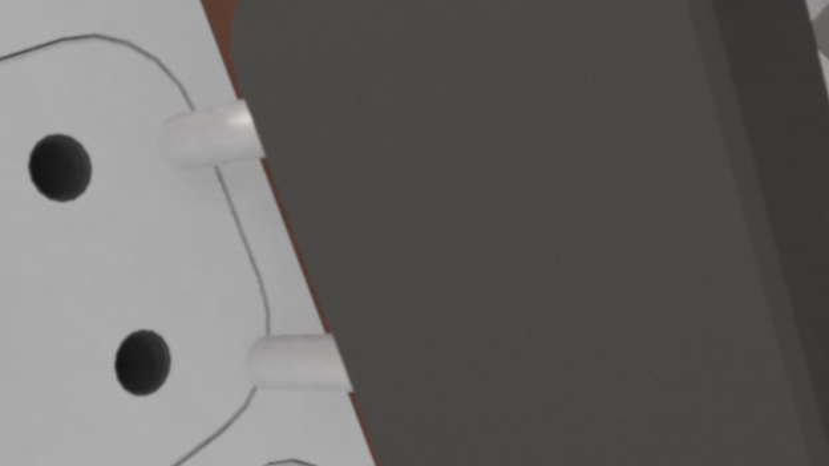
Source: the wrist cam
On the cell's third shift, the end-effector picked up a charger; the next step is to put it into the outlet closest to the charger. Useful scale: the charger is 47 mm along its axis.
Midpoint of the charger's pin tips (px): (220, 256)
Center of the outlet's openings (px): (103, 267)
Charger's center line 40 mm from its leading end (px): (681, 210)
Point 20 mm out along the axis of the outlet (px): (252, 253)
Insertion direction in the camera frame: [-0.79, 0.11, 0.61]
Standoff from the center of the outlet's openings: 16.3 mm
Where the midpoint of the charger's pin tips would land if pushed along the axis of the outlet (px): (102, 267)
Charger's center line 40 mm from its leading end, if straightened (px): (679, 212)
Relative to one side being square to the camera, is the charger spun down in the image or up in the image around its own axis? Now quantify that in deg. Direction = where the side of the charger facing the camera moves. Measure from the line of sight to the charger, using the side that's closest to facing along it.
Down, 20 degrees
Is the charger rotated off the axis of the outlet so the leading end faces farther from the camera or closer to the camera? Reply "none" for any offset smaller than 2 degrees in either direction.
none
